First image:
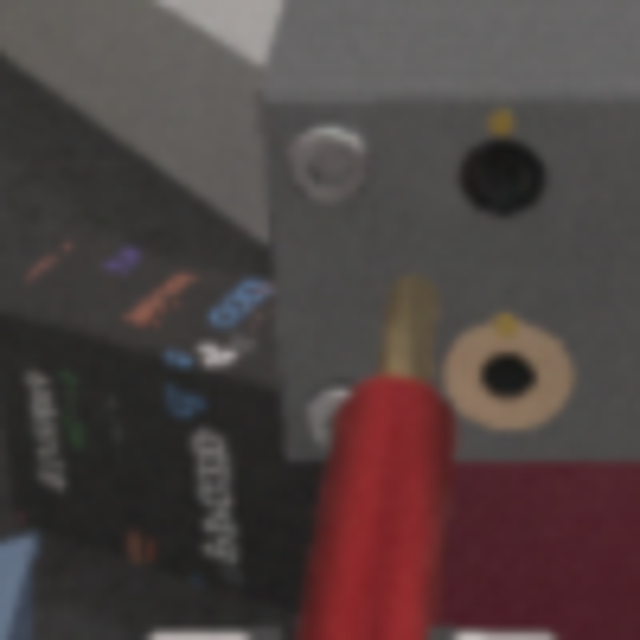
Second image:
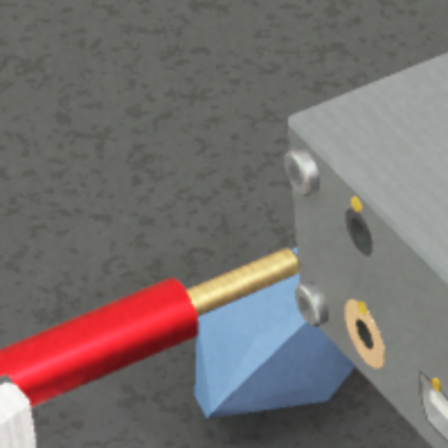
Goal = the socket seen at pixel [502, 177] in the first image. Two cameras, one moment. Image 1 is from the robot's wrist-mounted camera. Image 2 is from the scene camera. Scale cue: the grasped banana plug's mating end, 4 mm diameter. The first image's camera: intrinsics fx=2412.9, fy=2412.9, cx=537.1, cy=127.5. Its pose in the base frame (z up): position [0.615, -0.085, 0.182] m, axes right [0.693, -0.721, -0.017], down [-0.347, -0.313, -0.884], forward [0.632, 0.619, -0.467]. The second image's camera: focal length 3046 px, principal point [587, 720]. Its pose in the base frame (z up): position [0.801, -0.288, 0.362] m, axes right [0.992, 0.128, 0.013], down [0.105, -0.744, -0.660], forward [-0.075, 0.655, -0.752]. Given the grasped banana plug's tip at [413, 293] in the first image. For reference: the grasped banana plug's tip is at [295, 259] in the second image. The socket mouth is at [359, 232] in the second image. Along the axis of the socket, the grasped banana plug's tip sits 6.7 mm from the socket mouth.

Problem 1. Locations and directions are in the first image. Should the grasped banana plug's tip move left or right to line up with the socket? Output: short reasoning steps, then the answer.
Tip at [413, 293], socket at [502, 177]
Gap along the axis ≈ 6.7 mm
Pushed straight in, it lands at [419, 249]
Its miss has a component of 73.9 px left
Scale that way ≈ 12.63 px/mm
Offset = 73.9 / 12.63 = 5.9 mm
Final answer: Right

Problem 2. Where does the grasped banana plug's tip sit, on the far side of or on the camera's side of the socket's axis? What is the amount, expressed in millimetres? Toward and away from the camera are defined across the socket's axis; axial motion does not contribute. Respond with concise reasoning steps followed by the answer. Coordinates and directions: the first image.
The first image: tip at [413, 293], socket at [502, 177]
The second image: tip at [295, 259], socket at [359, 232]
Let g be the gap along the axis, d the offset away from the first image's camera, and s the offset to the right in the first image
s ≈ -5.9 mm
In the first image it looks 9.5 mm out along the axis: 0.49 g + 0.87 d + 0.03 s = 9.5
In the second image it looks 9.8 mm out along the axis: 0.92 g + 0.3 d - 0.24 s = 9.8
Solving: g = 6.7 mm, d = 7.3 mm
Final answer: Far side, 7.3 mm
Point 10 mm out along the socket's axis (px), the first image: [497, 242]
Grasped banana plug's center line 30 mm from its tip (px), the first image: [381, 531]
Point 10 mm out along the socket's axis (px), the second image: [297, 258]
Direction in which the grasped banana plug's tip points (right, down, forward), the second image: [0.82, -0.42, 0.39]
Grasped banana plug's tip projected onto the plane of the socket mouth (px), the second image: [335, 242]
